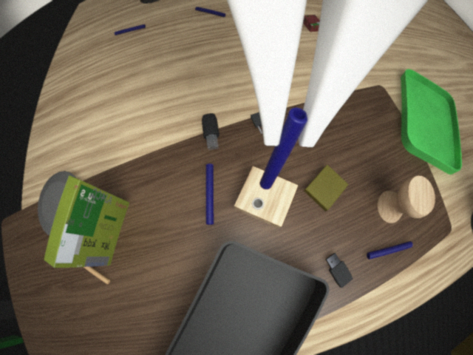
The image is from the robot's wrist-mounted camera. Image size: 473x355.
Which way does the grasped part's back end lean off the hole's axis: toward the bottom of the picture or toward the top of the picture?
up

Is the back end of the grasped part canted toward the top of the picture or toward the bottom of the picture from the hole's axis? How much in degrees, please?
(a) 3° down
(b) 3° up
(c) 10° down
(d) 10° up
d

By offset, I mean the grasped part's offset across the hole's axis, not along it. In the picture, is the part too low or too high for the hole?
It's too low in the picture.

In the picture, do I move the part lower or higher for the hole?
Move it higher in the picture.

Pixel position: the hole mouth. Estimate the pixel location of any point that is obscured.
[258, 203]

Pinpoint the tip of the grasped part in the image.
[265, 183]

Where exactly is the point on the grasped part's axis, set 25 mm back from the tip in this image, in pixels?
[275, 163]

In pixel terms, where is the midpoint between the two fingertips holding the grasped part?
[288, 138]

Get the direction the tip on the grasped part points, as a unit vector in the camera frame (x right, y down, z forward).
[-0.10, 0.45, 0.89]

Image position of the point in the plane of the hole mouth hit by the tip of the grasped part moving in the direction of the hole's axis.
[259, 205]

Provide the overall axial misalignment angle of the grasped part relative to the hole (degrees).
13

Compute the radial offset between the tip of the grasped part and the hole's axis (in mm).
2.2
